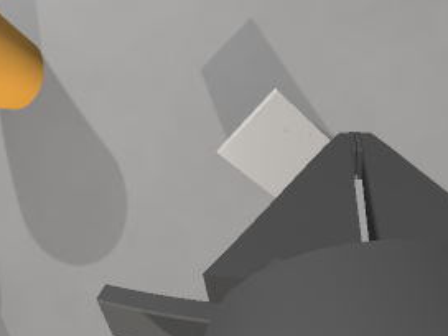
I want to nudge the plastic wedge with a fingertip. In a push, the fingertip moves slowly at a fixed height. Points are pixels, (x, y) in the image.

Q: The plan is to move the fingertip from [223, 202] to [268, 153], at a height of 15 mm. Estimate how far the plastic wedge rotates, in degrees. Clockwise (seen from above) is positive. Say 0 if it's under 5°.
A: 0
